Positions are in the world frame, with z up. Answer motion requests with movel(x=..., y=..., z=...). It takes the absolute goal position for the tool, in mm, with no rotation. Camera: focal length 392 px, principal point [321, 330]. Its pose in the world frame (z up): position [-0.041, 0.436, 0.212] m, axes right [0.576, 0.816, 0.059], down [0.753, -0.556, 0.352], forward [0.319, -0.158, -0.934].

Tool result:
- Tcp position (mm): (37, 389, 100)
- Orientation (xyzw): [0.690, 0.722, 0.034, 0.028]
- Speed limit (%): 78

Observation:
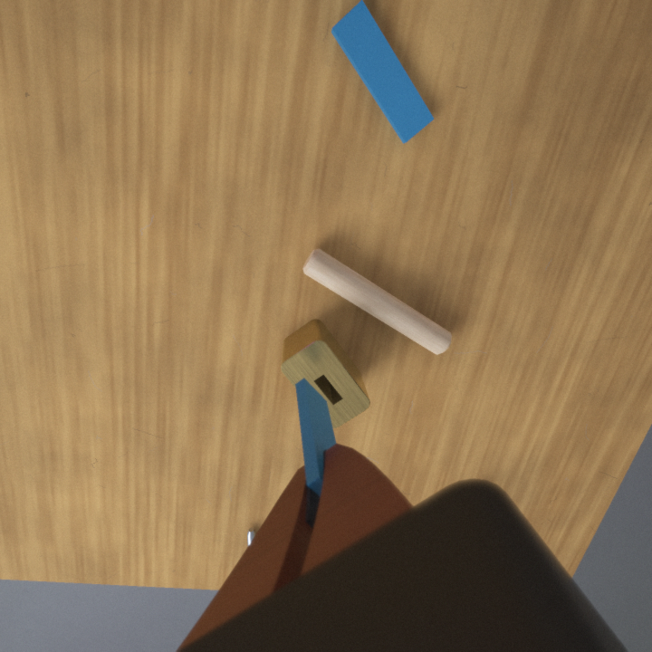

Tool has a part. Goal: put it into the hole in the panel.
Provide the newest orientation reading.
[0.690, 0.722, 0.034, 0.028]
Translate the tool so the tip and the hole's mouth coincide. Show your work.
Now at (37, 389, 100)
Move by (16, 1, -24)
x: 37 + 16 = 53
y: 389 + 1 = 390
z: 100 - 24 = 76
Answer: movel(x=53, y=390, z=76)
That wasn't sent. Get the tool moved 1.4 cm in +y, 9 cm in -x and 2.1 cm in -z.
movel(x=-53, y=403, z=79)
